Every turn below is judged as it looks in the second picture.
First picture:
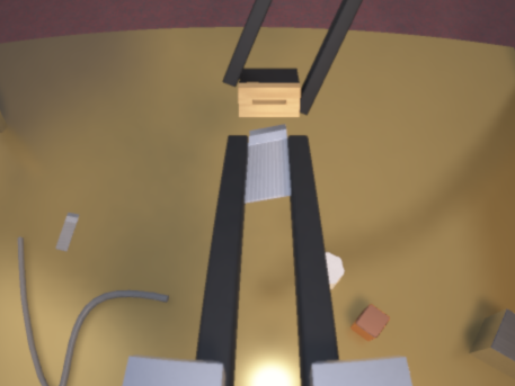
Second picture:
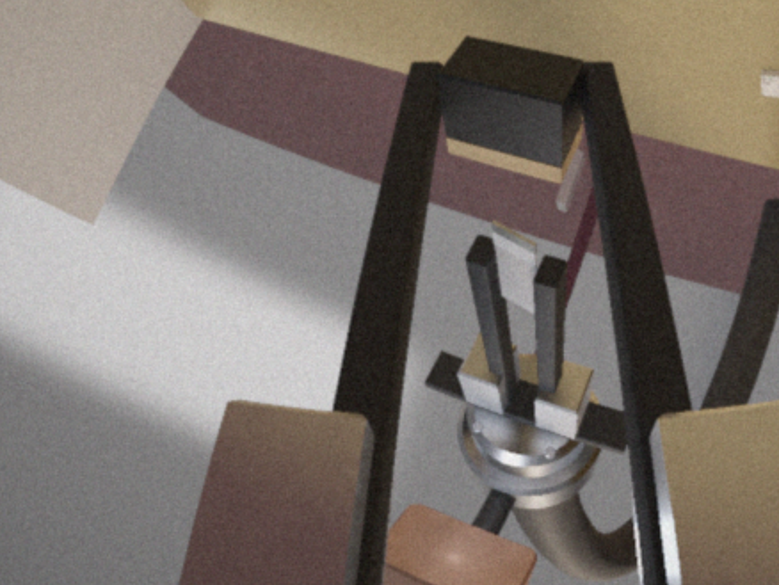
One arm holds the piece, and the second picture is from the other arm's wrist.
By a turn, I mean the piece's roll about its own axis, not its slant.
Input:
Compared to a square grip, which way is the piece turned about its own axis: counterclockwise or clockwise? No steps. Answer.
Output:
clockwise
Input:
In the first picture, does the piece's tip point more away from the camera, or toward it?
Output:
away
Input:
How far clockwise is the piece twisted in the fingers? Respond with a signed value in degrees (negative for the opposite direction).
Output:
13
